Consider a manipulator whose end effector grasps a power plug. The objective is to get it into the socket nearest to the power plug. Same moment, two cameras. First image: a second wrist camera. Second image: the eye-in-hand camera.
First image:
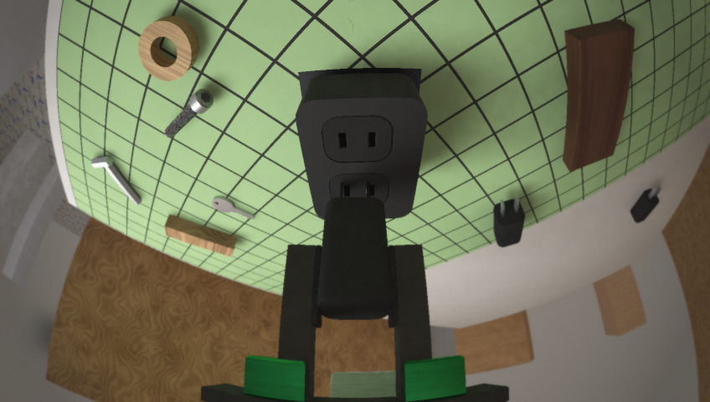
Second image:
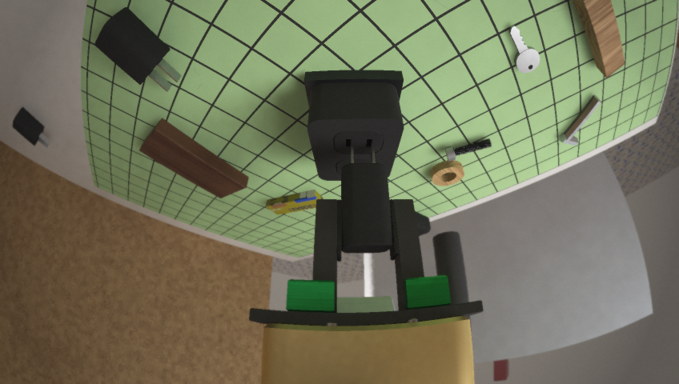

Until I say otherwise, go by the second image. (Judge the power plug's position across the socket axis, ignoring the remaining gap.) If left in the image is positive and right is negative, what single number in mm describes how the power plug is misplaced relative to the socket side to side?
-2 mm
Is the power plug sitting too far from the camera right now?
Yes
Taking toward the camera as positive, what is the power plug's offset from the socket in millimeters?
-4 mm
